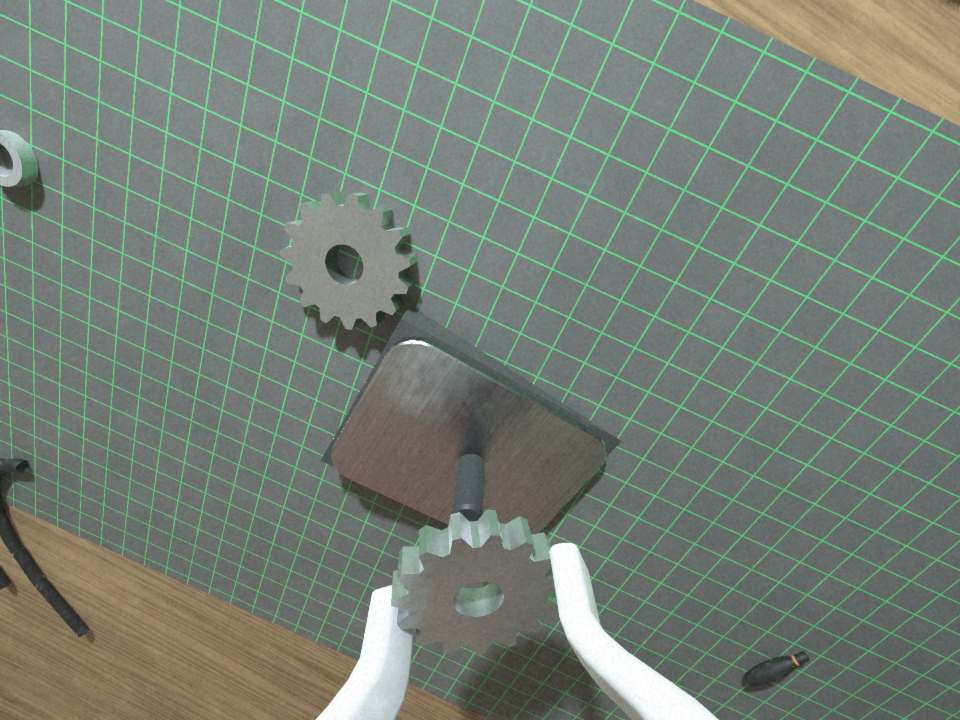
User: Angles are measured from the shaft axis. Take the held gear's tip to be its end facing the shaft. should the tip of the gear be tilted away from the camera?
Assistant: no

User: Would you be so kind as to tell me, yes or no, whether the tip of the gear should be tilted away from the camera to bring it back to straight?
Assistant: No

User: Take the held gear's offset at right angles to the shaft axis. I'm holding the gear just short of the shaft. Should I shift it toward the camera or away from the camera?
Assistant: I should shift it away from the camera.

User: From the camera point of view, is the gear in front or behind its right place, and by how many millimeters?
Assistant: In front, 1 mm

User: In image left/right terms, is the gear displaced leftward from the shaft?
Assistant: No

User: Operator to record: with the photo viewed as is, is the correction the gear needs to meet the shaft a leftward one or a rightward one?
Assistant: Leftward

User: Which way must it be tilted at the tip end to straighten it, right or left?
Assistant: right

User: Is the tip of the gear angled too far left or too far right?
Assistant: Too far left
